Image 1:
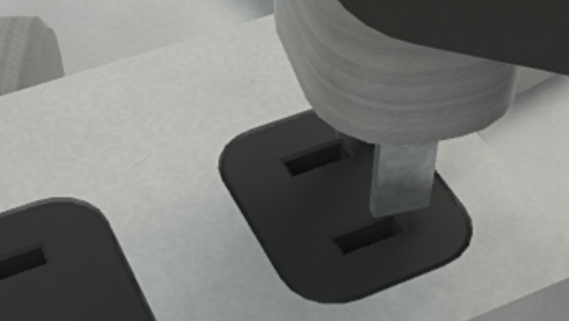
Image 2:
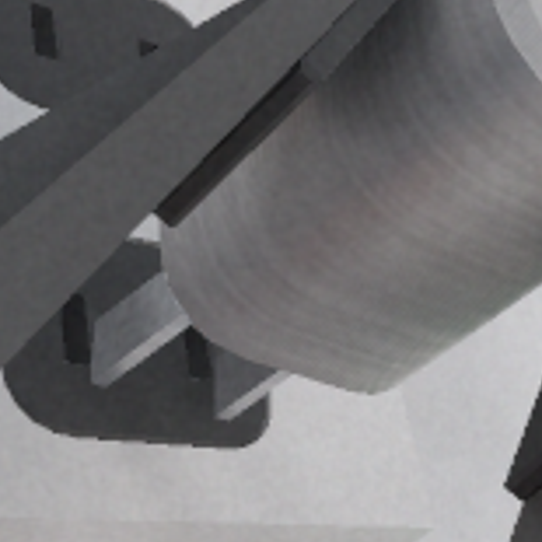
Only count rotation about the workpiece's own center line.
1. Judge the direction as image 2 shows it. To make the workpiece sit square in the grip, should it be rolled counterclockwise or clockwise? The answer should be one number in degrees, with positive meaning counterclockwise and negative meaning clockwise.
-31
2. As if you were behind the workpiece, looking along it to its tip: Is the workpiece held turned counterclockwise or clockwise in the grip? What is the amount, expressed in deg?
Counterclockwise, 31°
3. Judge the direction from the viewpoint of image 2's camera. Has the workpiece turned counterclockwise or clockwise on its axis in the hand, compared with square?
Counterclockwise
